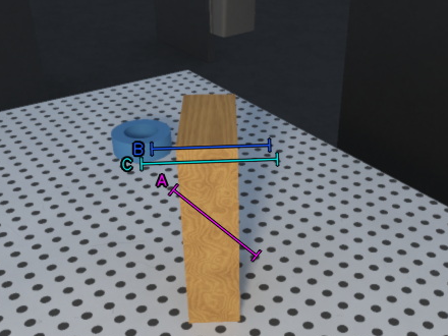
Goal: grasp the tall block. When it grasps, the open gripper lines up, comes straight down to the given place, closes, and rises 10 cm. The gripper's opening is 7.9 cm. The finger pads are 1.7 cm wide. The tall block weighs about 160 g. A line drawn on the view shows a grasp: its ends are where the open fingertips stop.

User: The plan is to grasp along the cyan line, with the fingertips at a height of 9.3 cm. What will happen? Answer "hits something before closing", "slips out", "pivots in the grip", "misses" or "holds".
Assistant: holds
